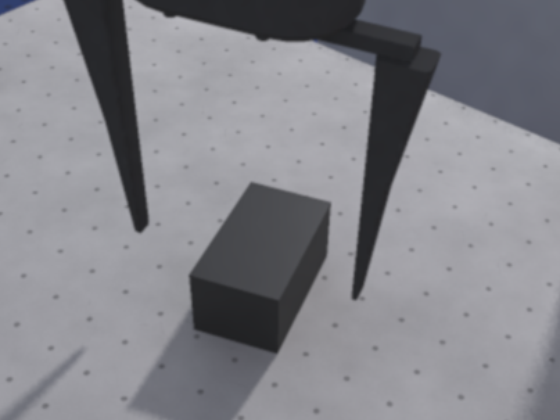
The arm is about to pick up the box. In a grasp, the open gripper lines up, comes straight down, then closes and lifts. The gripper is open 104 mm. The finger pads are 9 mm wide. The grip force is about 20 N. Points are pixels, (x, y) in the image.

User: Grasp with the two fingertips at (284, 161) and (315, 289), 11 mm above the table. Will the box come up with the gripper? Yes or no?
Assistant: No
